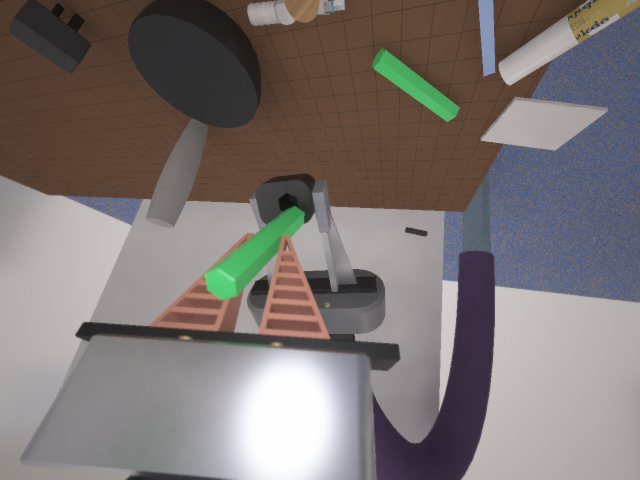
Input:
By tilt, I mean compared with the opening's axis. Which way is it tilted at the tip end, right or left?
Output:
right
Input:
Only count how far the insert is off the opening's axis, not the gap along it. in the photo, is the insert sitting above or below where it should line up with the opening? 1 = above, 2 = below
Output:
2
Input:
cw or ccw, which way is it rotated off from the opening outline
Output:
cw
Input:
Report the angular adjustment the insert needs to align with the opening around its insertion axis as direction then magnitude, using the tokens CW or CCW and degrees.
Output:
CCW 10
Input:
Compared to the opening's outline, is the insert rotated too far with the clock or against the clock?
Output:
with
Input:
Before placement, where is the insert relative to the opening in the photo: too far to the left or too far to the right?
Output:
It's too far to the right.
